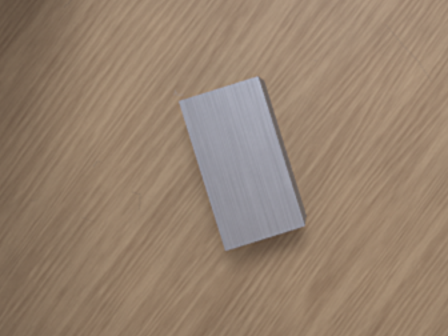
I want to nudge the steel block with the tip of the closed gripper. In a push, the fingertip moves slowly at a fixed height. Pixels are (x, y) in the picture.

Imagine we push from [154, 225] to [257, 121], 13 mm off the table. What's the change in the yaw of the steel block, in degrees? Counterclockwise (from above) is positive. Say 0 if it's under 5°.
-24
